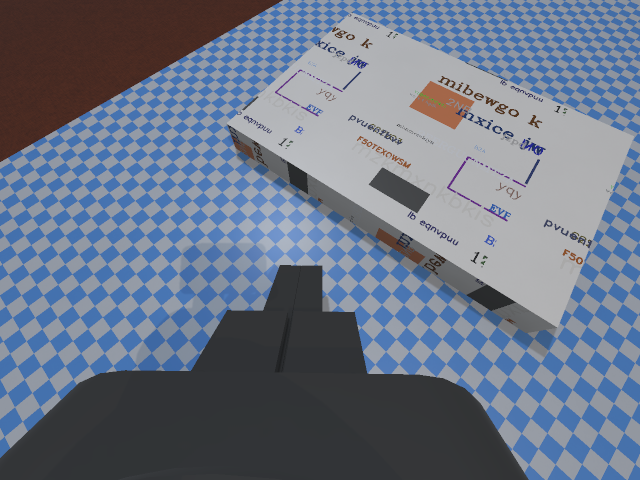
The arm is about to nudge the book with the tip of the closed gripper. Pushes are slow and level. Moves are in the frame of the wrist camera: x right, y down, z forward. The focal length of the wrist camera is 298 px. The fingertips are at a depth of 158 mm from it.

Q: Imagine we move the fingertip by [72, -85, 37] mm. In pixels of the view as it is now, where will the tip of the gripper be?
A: [415, 143]

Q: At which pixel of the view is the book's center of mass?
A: [422, 142]

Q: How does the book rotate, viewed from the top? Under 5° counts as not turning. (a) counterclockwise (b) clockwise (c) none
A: c

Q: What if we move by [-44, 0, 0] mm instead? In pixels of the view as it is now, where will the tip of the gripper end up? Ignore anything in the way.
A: [218, 280]
